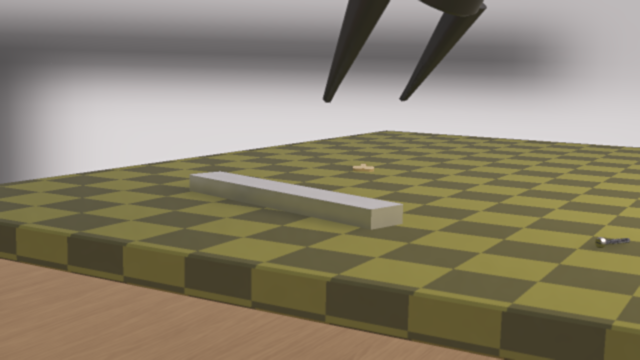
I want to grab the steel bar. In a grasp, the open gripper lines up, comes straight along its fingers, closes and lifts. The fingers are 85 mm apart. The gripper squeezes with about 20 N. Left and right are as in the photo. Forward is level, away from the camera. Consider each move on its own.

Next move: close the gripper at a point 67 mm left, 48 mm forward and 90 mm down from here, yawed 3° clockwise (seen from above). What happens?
It's held firmly, and lifts cleanly.

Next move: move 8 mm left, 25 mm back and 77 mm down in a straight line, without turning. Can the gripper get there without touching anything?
Yes

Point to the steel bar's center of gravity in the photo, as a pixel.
(285, 196)

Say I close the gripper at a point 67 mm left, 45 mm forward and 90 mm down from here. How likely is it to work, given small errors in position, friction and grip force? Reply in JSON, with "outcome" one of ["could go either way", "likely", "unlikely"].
{"outcome": "likely"}

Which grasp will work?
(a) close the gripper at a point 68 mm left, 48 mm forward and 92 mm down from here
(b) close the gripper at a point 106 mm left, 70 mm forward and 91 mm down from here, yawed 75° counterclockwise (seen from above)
(a)

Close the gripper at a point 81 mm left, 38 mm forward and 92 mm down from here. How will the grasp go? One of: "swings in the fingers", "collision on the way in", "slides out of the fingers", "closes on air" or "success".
success

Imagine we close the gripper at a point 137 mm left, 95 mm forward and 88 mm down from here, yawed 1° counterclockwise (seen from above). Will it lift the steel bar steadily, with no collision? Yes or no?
No

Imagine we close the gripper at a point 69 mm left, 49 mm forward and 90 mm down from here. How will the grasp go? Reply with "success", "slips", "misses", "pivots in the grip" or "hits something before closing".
success

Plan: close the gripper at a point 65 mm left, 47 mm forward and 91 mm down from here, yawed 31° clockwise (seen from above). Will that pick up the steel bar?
No

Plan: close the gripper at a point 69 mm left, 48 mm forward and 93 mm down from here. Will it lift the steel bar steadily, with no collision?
Yes
